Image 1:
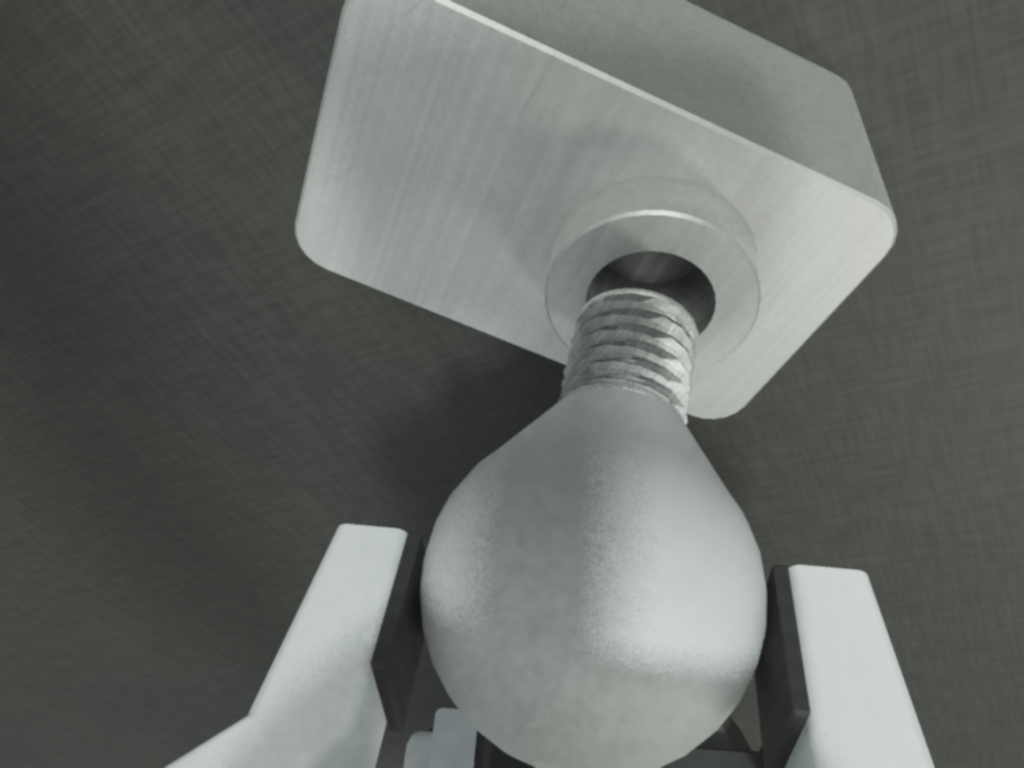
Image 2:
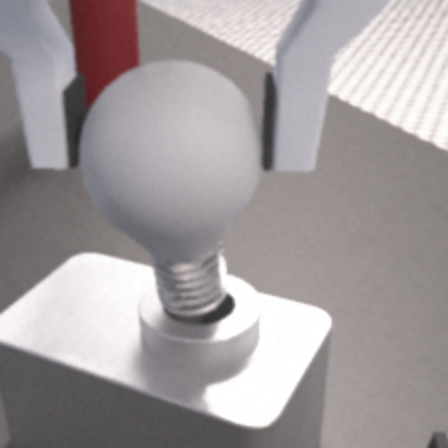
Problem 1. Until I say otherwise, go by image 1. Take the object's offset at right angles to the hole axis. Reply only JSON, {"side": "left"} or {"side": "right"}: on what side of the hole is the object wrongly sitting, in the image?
{"side": "left"}
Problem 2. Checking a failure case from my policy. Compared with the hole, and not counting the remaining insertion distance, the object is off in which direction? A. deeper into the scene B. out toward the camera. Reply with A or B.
A
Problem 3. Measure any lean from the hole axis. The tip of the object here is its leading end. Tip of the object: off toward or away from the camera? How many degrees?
Toward, 9°
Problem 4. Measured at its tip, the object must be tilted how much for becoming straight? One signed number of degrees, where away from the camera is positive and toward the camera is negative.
+9°
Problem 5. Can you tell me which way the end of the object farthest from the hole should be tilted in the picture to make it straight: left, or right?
Right
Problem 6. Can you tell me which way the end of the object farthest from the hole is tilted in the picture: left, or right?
Left
